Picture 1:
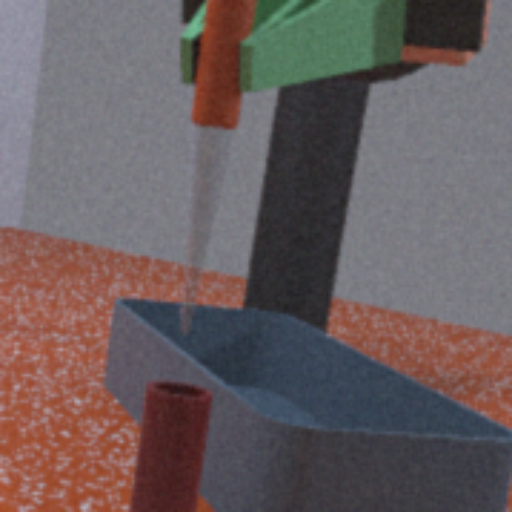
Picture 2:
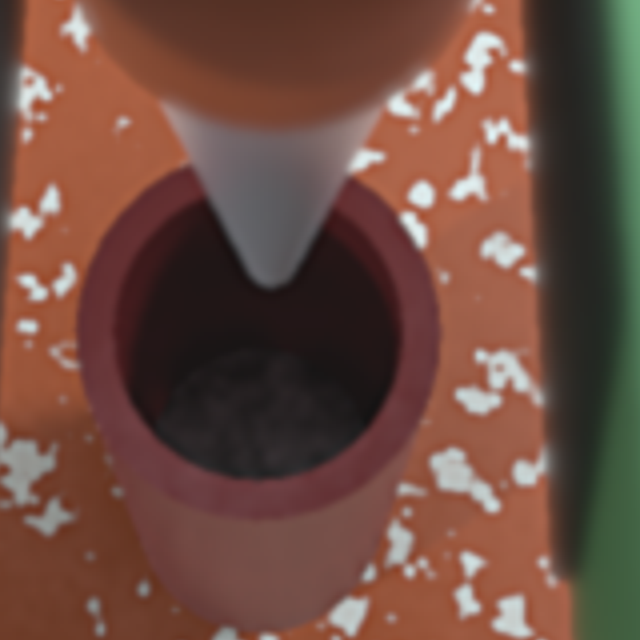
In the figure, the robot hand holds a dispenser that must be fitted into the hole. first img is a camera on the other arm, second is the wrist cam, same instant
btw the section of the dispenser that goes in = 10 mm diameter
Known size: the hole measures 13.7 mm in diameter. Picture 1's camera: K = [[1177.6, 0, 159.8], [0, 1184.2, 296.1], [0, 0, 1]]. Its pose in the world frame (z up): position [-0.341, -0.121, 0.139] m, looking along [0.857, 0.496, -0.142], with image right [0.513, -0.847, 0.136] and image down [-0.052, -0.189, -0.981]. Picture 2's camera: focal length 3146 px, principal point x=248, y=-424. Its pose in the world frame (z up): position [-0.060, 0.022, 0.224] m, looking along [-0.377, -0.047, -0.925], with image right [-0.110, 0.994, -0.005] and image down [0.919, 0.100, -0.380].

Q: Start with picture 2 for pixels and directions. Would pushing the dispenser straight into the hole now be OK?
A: Yes. It's lined up and straight, so slide it straight in.
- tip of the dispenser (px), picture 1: x=184, y=332
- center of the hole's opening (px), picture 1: x=179, y=389
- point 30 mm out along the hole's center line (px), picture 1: x=196, y=272
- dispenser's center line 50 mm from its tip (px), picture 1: x=213, y=132
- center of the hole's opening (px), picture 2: x=258, y=330
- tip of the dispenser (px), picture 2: x=271, y=262
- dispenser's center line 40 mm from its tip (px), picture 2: x=273, y=30
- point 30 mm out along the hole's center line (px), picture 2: x=256, y=206
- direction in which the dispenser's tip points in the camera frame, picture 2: [0.01, 0.38, 0.92]
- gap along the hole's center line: 1.47 cm
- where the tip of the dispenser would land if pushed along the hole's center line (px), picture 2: x=270, y=317
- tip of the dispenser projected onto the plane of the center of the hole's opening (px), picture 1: x=176, y=389

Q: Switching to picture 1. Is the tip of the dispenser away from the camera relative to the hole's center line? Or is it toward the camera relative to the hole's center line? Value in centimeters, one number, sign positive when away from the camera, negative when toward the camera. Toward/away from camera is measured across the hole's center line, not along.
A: -0.03
